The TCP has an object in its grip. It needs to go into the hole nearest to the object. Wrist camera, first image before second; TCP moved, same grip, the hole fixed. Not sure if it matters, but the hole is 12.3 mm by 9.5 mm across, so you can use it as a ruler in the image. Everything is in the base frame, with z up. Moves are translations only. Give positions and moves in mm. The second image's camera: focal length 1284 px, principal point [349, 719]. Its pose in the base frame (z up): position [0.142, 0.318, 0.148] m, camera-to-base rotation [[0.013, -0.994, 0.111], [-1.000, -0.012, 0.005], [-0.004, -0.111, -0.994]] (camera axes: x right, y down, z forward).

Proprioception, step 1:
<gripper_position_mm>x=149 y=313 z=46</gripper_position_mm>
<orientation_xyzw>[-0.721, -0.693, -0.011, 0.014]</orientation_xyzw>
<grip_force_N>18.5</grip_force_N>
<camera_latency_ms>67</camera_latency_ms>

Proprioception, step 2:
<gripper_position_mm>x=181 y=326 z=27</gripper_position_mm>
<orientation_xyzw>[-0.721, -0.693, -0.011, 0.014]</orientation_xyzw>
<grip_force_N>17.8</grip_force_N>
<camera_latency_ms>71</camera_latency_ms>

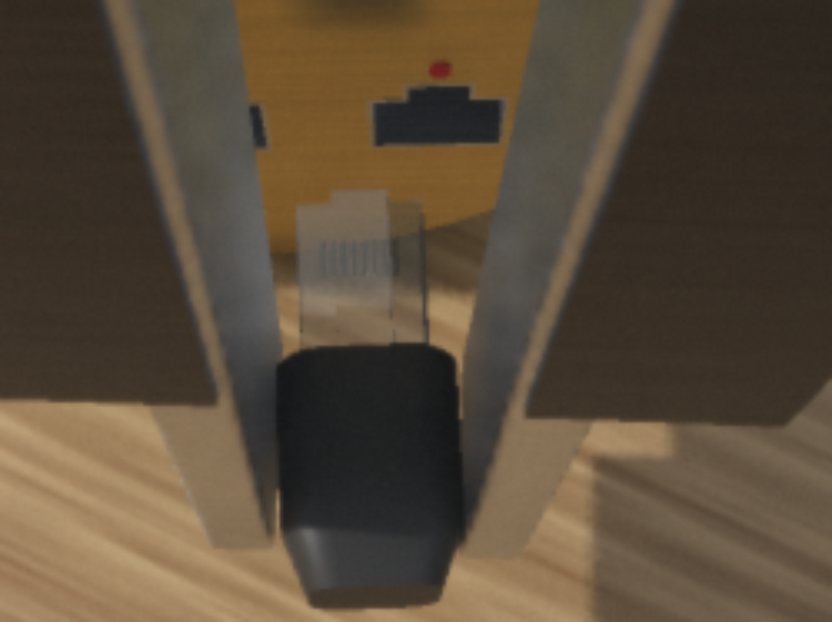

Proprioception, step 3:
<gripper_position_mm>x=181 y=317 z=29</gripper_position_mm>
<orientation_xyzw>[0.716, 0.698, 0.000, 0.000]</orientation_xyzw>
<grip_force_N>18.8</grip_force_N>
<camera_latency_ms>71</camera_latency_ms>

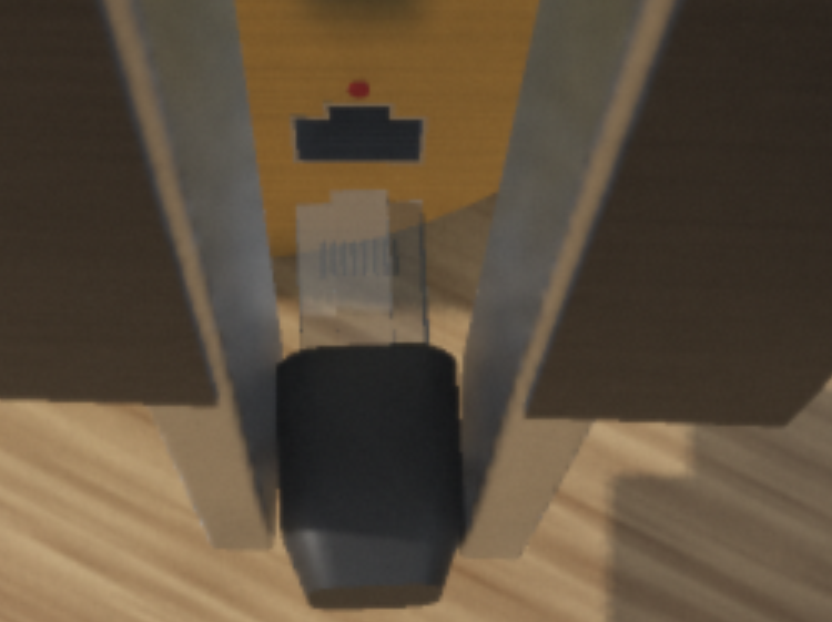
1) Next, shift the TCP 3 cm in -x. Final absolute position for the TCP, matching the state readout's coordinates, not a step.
x=151 y=317 z=29
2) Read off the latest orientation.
[0.716, 0.698, 0.000, 0.000]
